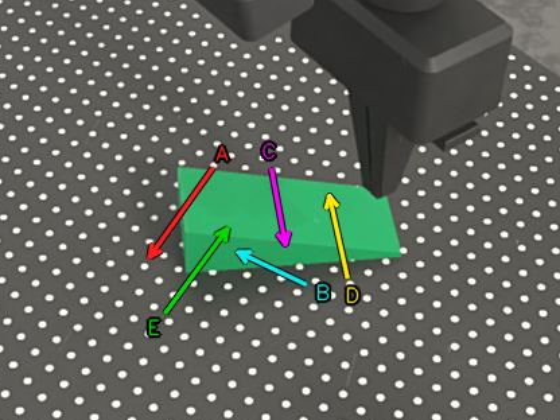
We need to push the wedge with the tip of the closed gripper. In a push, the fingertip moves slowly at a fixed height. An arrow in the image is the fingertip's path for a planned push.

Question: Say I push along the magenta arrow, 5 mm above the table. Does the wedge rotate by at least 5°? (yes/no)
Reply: yes
